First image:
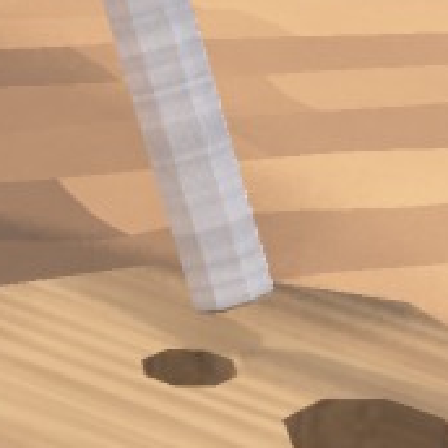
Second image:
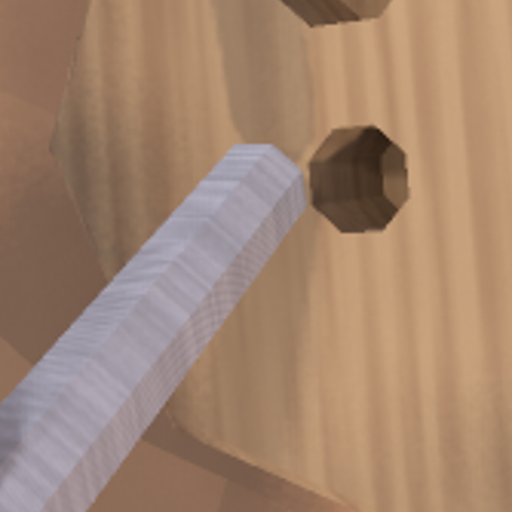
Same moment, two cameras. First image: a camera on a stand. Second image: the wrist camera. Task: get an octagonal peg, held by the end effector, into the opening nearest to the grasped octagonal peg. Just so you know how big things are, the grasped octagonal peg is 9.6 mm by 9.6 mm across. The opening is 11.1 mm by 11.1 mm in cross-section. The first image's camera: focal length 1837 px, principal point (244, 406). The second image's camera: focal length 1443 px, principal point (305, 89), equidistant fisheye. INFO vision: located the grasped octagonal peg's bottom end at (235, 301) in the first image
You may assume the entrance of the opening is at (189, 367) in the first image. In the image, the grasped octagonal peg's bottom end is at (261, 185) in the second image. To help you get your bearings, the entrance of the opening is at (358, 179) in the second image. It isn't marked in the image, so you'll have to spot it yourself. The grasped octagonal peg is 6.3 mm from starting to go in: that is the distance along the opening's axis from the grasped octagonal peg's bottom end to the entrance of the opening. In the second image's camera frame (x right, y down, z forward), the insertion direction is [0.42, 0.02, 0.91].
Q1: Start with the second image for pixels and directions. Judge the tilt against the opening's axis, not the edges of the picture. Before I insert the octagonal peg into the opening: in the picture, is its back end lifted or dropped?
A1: Dropped

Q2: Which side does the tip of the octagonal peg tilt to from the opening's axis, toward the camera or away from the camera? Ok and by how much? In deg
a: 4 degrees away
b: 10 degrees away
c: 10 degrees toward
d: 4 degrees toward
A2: a

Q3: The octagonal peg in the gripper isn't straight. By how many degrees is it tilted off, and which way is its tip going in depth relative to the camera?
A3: 4°, tip away from the camera

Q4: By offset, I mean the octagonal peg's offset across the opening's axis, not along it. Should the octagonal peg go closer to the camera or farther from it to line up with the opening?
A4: Closer
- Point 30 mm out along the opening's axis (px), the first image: (203, 122)
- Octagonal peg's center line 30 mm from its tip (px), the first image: (164, 59)
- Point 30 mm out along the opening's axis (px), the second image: (221, 192)
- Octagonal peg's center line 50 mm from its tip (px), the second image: (45, 452)
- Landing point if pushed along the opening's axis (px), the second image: (288, 183)
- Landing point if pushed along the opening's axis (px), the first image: (232, 349)
